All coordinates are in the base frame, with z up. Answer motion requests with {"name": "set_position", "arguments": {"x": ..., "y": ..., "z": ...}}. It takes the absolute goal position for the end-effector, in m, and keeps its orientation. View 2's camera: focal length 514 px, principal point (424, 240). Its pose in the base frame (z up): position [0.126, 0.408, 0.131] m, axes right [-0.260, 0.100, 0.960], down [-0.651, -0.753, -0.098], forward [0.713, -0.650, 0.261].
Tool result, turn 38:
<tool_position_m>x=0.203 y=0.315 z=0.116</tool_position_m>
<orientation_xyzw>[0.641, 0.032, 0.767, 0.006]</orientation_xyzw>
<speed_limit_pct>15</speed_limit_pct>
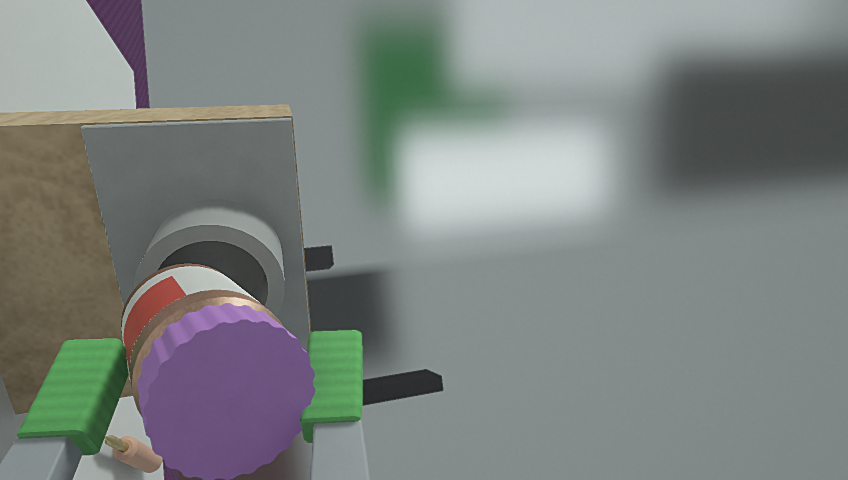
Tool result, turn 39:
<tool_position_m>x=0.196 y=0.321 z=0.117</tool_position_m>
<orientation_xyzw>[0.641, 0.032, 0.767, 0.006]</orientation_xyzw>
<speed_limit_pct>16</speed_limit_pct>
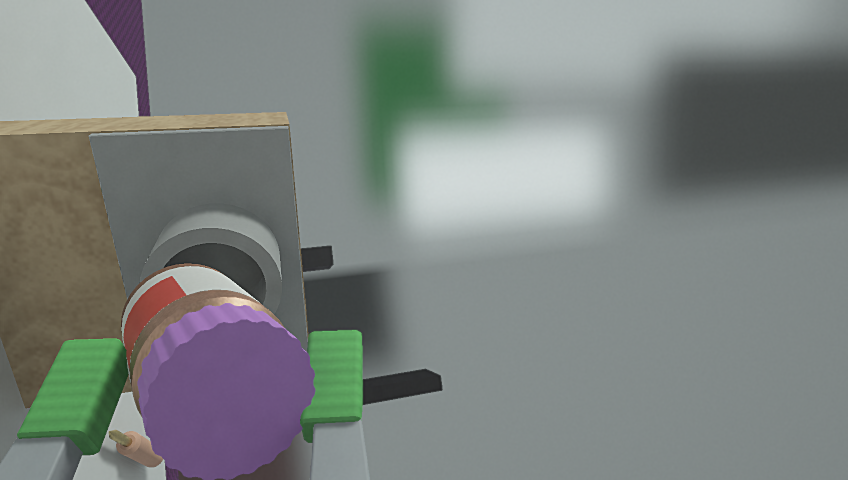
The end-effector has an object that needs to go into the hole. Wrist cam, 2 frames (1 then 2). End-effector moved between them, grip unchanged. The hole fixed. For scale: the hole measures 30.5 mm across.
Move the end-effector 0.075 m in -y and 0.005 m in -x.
{"name": "set_position", "arguments": {"x": 0.191, "y": 0.246, "z": 0.117}}
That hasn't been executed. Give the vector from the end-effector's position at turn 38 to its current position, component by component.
x=-0.007 y=0.006 z=0.001
